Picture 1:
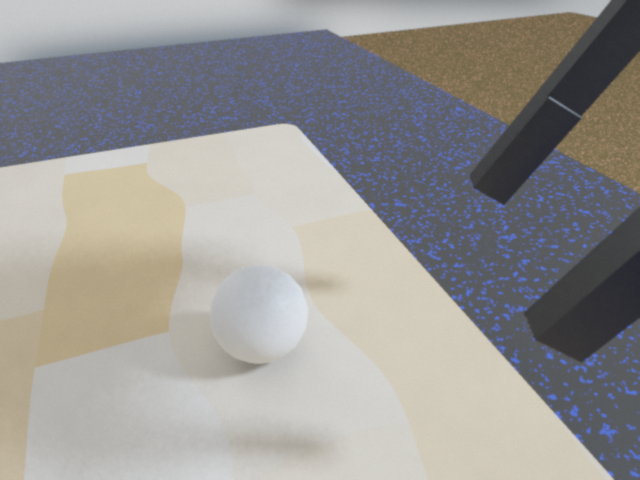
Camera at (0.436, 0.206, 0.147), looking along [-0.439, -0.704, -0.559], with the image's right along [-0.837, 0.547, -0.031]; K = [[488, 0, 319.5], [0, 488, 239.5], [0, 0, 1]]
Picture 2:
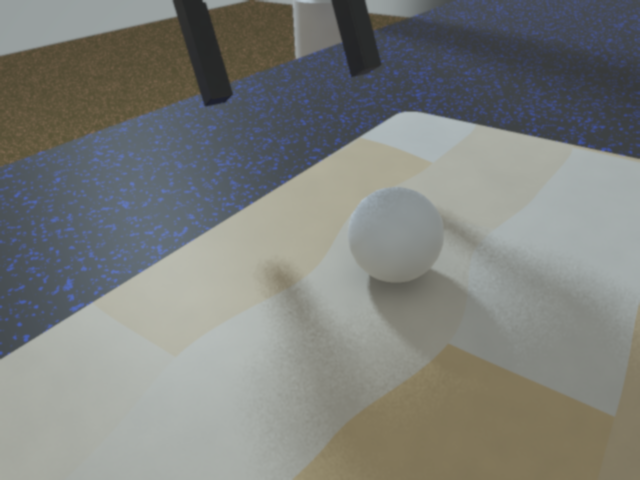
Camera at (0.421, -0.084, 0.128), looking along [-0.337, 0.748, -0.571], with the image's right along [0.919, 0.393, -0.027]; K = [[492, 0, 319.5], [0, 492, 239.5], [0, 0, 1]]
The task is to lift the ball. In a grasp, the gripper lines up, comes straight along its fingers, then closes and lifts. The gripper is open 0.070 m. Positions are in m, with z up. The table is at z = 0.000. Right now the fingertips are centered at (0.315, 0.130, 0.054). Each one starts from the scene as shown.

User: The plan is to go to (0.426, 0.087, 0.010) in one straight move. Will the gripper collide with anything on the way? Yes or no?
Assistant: Yes

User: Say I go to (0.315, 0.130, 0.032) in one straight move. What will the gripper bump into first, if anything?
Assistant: Nothing

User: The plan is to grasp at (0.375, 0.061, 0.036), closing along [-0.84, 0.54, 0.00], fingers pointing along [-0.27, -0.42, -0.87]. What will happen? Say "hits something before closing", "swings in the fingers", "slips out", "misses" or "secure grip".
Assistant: slips out

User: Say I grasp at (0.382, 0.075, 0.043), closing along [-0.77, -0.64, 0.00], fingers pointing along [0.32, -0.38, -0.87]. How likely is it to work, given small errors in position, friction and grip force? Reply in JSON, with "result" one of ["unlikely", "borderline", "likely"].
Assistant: {"result": "unlikely"}

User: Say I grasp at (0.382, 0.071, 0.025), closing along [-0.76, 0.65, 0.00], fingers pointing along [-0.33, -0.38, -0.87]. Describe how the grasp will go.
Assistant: It's held firmly, and lifts cleanly.

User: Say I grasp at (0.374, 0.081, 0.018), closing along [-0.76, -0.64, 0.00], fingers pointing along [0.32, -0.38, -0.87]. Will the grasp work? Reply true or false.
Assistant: true
